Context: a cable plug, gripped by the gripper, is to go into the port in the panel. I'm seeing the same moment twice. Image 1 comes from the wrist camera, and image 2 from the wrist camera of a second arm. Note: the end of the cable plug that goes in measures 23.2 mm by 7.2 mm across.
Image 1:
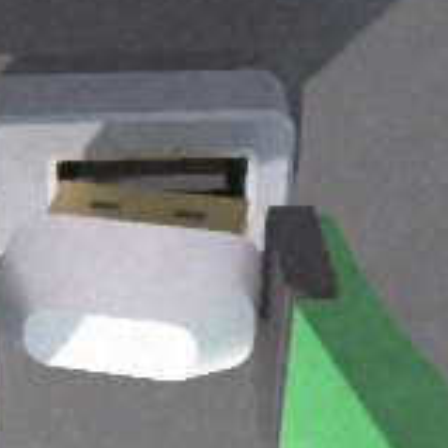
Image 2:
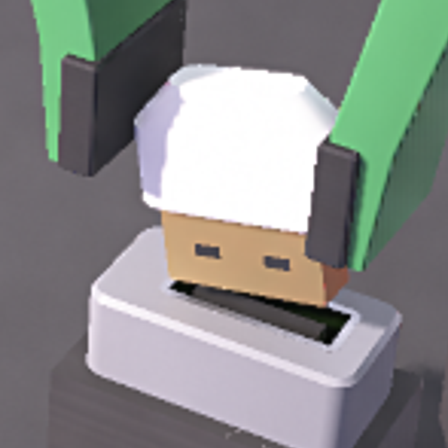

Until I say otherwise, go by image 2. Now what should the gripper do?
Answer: Tilt the cable plug's tail end 10 deg right and 6 deg towards the camera, pivoting on its leading end. Twist it 2 deg counterclockwise, as seen from its tail end. Move the cable plug 1 mm right and 1 mm away from the camera. Then slide it straight in.
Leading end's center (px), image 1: (153, 214)
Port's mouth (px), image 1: (152, 186)
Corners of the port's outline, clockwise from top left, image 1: (56, 161), (247, 156), (245, 211), (58, 215)
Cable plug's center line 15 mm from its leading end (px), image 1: (132, 276)
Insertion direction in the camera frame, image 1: [-0.01, -0.51, 0.86]
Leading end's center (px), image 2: (258, 281)
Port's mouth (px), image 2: (259, 302)
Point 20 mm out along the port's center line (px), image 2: (273, 179)
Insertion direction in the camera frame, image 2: [-0.04, 0.83, 0.56]
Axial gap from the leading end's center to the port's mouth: 5 mm
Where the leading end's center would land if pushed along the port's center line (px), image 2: (255, 308)
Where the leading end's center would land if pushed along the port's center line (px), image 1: (152, 197)
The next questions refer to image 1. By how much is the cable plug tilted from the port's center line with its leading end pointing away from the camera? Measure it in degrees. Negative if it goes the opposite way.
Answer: +3
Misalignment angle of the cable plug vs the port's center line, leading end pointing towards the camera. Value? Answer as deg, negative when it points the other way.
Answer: -3
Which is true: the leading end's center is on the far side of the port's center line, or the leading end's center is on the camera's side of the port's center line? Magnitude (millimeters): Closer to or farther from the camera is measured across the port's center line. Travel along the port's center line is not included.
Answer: 2 mm to the far side
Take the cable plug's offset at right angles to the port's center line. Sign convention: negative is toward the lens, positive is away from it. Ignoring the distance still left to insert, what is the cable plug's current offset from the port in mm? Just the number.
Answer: 2
